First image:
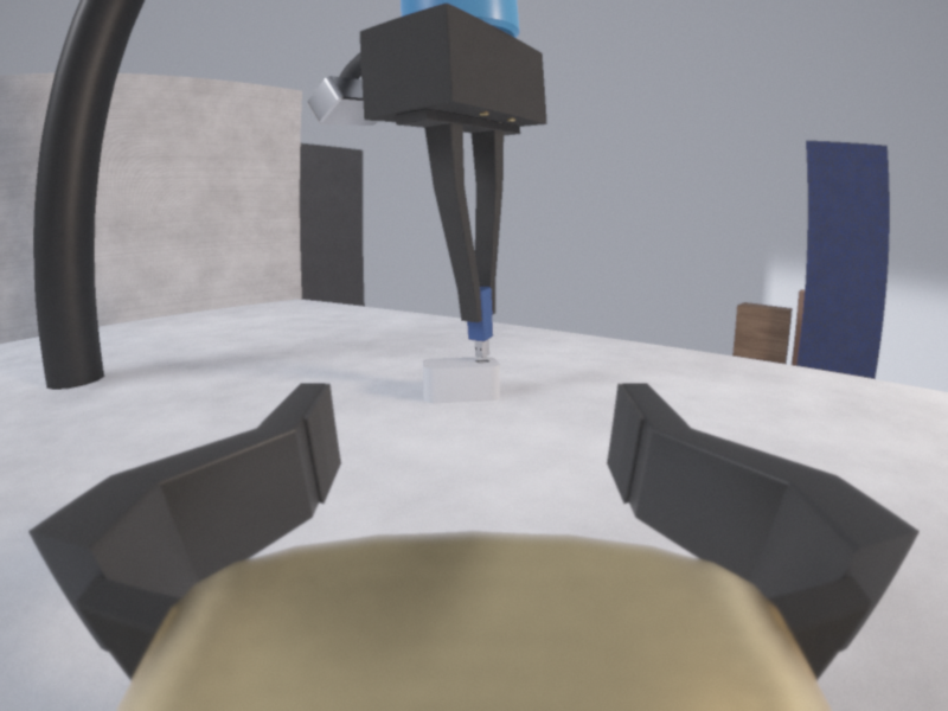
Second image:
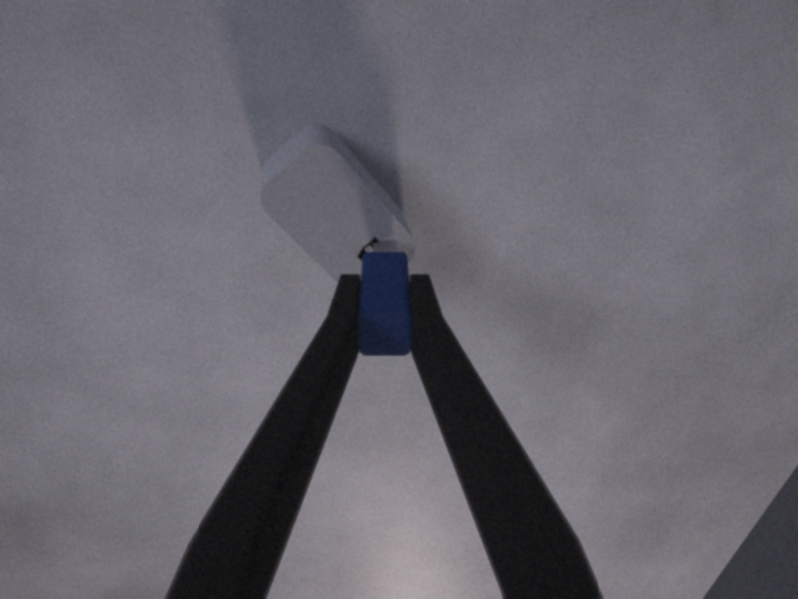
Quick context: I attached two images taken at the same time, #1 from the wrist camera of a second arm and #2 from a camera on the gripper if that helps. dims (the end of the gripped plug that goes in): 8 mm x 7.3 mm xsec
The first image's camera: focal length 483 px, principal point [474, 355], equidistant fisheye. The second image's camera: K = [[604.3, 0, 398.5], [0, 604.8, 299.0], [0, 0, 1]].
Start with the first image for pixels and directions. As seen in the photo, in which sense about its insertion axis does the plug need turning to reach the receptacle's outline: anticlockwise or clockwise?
anticlockwise

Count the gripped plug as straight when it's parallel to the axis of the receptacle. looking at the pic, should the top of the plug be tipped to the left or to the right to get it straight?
right

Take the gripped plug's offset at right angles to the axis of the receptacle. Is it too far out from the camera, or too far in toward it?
Too far out from the camera, 4.0 mm.

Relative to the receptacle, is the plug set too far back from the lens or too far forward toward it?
Too far back from the lens, 4.0 mm.

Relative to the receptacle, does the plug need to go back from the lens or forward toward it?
Forward toward the lens, 4.0 mm.

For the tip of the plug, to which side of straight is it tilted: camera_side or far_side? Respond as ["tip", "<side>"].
["tip", "far_side"]
